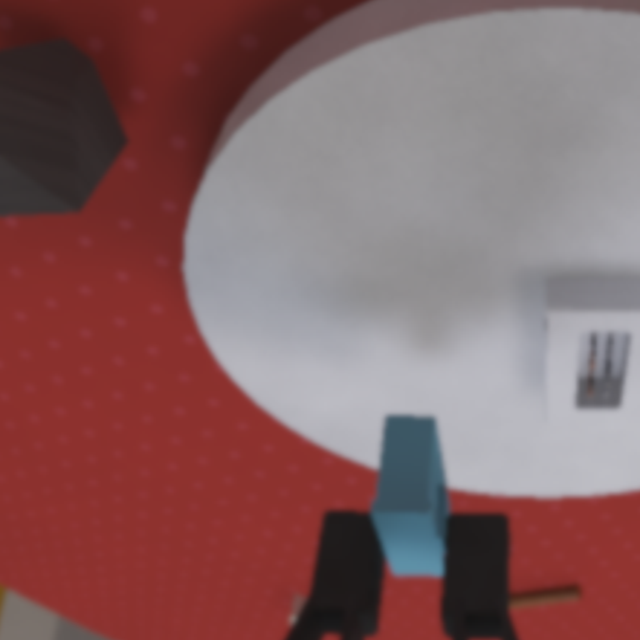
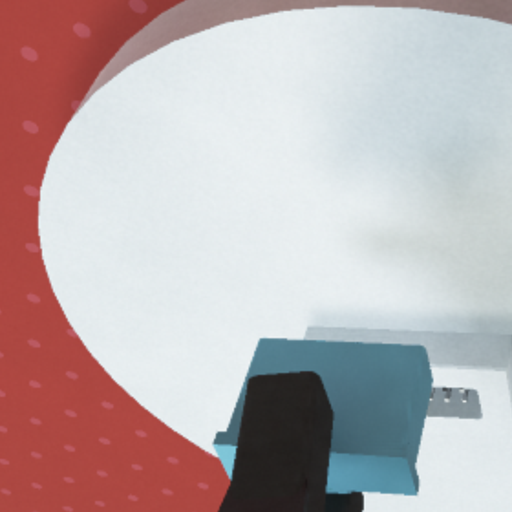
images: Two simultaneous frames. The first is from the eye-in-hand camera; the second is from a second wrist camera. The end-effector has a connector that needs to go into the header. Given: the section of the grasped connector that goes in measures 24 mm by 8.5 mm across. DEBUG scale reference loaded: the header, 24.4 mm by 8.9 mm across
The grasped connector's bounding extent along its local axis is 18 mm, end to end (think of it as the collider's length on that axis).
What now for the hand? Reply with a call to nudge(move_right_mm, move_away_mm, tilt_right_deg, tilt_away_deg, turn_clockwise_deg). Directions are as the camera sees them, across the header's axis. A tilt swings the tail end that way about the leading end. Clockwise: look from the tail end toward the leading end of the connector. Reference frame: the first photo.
nudge(31.8, -1.9, 0, 0, 0)
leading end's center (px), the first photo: [417, 450]
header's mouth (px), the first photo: [601, 373]
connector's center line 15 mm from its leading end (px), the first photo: [411, 531]
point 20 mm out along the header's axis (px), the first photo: [606, 472]
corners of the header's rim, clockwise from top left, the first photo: [579, 332], [632, 332], [621, 409], [574, 409]
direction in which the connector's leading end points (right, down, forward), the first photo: [0.00, -0.80, 0.60]
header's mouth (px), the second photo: [409, 400]
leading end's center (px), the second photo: [346, 358]
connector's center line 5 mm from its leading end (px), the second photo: [338, 388]
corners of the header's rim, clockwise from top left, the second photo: [335, 381], [477, 388], [483, 419], [346, 411]
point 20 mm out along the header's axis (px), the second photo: [386, 506]
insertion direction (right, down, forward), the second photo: [0.15, -0.70, 0.70]
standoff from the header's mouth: 15.4 mm
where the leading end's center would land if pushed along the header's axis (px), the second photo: [369, 275]
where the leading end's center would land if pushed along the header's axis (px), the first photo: [424, 376]
